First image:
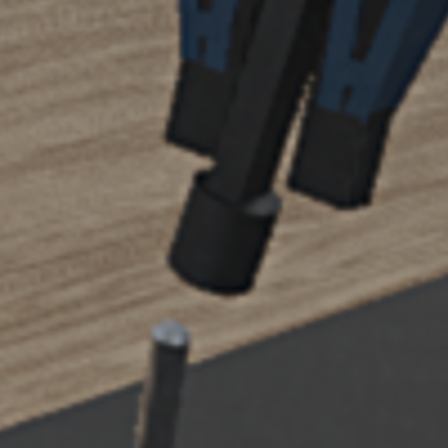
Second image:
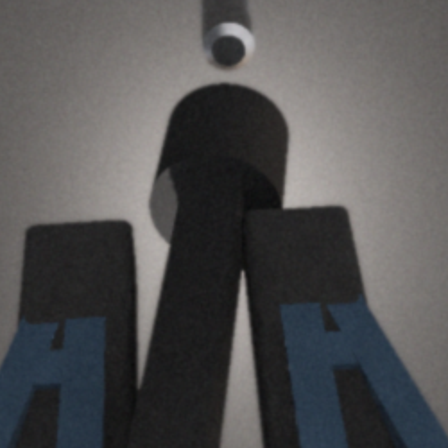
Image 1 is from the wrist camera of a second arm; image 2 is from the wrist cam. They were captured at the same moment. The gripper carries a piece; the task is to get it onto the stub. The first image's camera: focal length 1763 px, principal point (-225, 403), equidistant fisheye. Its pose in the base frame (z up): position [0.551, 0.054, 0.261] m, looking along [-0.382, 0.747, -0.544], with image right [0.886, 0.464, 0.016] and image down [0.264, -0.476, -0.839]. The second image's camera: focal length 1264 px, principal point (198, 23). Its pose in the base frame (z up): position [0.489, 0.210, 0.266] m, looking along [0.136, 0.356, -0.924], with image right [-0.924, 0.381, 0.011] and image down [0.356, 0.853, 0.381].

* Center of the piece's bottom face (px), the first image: (209, 273)
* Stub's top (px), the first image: (172, 327)
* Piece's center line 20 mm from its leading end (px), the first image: (253, 146)
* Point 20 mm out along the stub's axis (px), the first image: (191, 197)
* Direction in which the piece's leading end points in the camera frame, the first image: [-0.18, 0.81, 0.56]
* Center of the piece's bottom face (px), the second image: (228, 133)
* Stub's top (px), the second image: (228, 50)
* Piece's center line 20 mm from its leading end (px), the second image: (208, 254)
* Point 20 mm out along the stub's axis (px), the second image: (235, 137)
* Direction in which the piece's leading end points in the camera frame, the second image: [0.11, -0.47, 0.87]
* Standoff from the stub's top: 6 mm
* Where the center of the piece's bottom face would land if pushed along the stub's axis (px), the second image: (226, 107)
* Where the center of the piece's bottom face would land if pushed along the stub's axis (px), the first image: (203, 313)

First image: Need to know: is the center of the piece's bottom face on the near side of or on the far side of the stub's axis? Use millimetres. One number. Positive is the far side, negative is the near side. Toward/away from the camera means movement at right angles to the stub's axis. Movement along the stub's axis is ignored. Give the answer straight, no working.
5
